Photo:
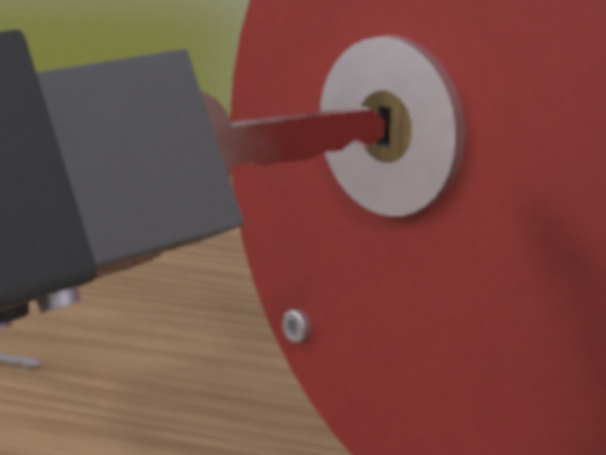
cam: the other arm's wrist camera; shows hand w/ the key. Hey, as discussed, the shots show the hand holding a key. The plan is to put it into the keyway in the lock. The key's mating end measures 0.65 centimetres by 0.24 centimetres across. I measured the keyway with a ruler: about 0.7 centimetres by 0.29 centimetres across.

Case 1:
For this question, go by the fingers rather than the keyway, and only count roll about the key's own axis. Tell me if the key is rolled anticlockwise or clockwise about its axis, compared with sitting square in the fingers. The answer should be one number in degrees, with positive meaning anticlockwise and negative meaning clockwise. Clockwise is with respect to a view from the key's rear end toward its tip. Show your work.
Across its tip, its midline runs from [378, 133] to [378, 120]
Square in the fingers, that would run from [380, 132] to [376, 120]
So it's rolled about 26° clockwise
=> -26
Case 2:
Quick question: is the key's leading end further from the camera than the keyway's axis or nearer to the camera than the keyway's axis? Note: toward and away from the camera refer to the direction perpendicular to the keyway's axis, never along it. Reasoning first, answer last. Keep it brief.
Tip at [378, 126], keyway at [384, 126]
Gap along the axis ≈ 19.4 mm
Pushed straight in, it lands at [460, 114]
Its miss has a component of 77.0 px nearer to the camera
Scale that way ≈ 4.6 px/mm
Offset = 77.0 / 4.6 = 16.7 mm
=> nearer
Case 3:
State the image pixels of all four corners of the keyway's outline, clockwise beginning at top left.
[378, 105], [391, 107], [389, 148], [376, 145]
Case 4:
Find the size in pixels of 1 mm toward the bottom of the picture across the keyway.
5.9
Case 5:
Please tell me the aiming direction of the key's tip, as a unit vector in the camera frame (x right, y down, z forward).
[0.79, -0.08, 0.61]
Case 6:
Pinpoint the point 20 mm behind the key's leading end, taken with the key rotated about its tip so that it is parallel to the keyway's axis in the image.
[284, 140]
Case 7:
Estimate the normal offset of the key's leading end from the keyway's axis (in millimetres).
16.7 mm
